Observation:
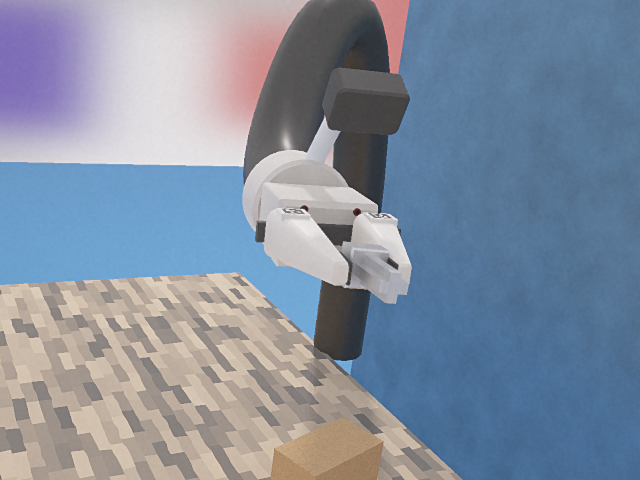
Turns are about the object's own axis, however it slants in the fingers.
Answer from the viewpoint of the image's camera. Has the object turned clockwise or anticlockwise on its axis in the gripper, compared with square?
clockwise
